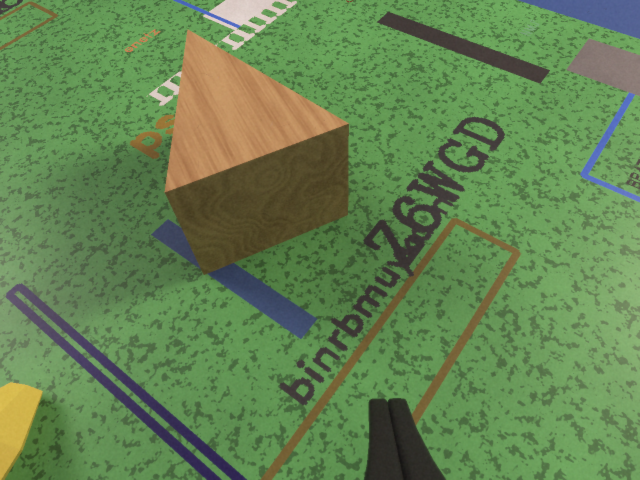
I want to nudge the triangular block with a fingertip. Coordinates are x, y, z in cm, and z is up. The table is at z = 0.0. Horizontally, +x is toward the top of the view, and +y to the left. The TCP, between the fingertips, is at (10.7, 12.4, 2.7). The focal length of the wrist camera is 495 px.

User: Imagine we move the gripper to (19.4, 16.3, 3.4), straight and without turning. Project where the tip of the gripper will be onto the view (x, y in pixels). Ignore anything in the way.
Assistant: (243, 118)

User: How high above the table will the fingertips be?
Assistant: 3.4 cm

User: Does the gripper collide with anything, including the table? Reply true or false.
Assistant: true
